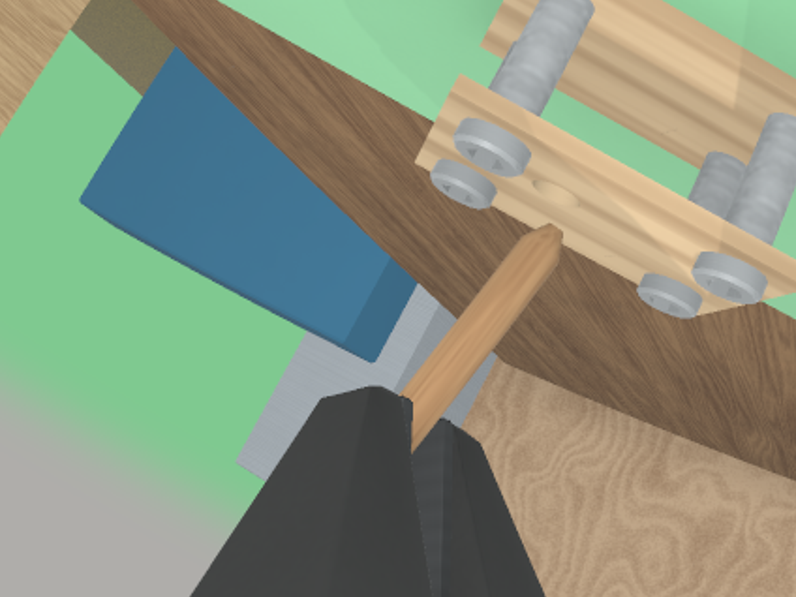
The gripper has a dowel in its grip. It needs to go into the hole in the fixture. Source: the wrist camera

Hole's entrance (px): (556, 194)
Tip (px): (556, 228)
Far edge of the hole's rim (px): (553, 200)
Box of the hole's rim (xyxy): [532, 180, 580, 207]
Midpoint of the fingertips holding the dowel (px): (404, 413)
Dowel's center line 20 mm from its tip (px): (426, 397)
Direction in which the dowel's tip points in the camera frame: [0.60, -0.76, 0.24]
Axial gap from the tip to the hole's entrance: 2.5 mm
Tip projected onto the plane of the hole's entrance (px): (567, 205)

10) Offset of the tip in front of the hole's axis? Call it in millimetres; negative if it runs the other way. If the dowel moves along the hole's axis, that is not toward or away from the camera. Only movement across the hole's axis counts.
-1.8

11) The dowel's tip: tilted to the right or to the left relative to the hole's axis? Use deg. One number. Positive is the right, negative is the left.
10.3

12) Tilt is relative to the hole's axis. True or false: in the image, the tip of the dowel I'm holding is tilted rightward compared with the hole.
True

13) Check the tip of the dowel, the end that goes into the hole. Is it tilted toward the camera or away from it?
Toward the camera
